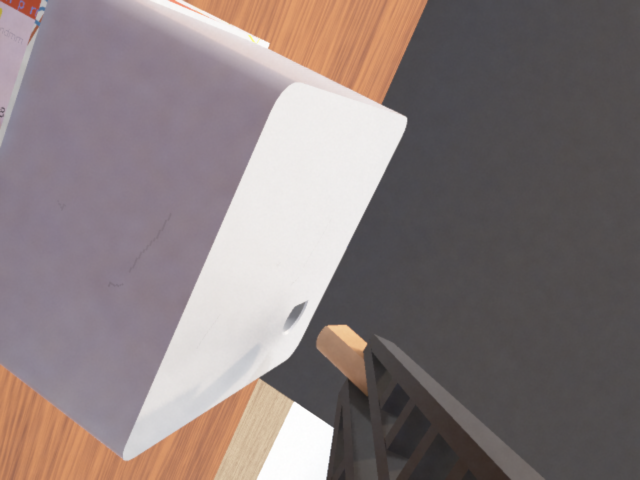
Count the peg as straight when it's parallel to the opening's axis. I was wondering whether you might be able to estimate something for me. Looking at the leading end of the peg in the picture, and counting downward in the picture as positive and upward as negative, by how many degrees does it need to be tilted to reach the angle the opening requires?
+9°

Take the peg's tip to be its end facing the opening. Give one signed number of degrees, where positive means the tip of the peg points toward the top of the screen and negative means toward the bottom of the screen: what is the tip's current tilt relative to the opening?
9

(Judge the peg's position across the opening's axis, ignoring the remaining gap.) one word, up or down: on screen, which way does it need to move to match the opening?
down

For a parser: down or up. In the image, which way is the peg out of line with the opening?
up

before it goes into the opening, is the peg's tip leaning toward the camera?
no

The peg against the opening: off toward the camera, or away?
away

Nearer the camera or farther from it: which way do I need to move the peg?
Nearer the camera.
